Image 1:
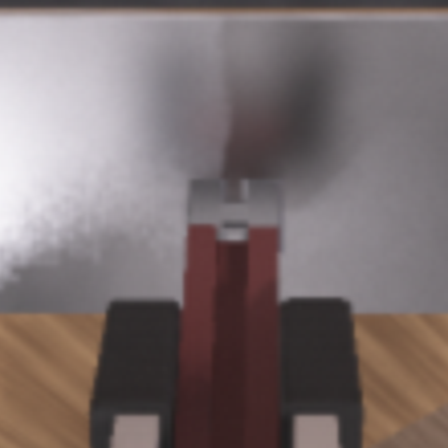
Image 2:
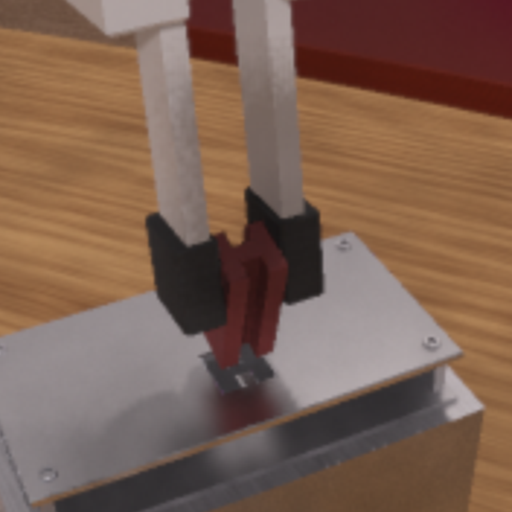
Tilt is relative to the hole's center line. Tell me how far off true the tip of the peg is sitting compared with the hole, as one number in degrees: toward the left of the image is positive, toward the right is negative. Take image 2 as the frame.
6°
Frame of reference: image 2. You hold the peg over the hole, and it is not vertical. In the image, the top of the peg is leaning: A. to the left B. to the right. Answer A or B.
B
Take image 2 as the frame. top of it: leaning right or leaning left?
right
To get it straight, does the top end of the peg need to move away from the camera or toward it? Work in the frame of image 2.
Away
